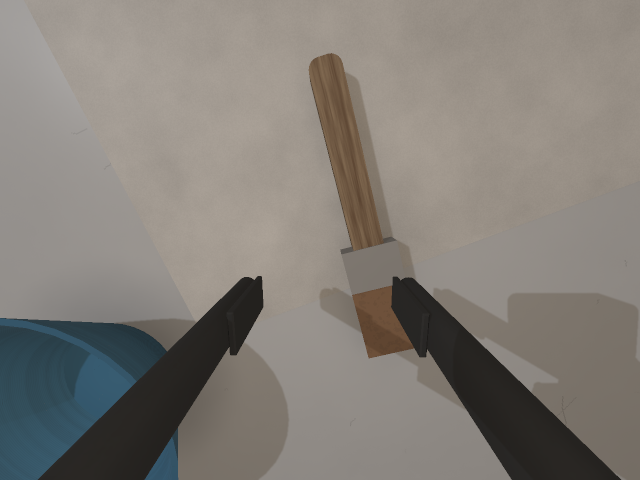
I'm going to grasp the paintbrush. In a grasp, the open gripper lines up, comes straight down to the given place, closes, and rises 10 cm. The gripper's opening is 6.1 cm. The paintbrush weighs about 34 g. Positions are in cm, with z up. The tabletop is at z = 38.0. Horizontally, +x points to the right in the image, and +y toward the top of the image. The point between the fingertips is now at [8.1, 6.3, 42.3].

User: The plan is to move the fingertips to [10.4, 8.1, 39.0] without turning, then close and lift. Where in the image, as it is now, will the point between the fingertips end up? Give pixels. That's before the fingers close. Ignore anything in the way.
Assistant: [365, 241]

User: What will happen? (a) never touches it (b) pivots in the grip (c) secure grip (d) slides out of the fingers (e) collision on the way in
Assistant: c

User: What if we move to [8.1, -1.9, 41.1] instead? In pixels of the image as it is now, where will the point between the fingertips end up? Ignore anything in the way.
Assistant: [326, 416]

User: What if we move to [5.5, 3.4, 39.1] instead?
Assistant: [285, 315]

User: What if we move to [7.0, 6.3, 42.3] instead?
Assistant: [303, 291]

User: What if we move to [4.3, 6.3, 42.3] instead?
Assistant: [247, 290]

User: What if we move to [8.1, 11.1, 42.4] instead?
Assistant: [327, 189]

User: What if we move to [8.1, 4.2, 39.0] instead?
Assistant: [326, 302]
